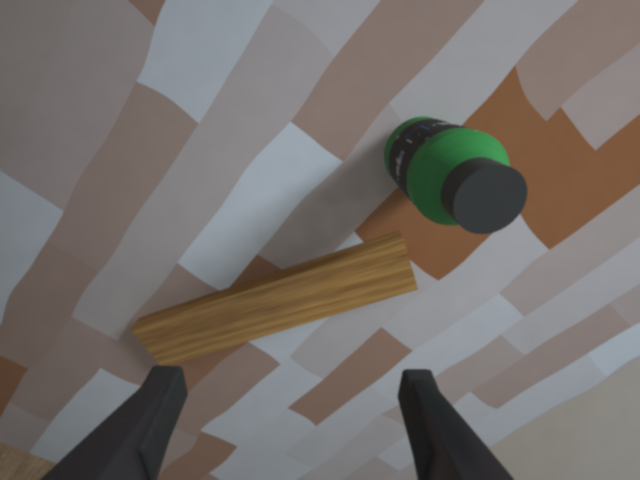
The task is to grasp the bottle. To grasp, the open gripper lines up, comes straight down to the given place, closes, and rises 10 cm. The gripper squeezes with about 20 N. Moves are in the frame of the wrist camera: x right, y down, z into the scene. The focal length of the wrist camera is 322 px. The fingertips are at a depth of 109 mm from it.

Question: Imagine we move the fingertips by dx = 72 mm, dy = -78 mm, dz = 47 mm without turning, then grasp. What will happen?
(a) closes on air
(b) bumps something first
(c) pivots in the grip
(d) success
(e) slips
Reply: d

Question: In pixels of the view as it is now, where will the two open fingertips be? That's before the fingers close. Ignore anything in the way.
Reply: [375, 175] and [522, 180]

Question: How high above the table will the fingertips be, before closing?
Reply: 59 mm
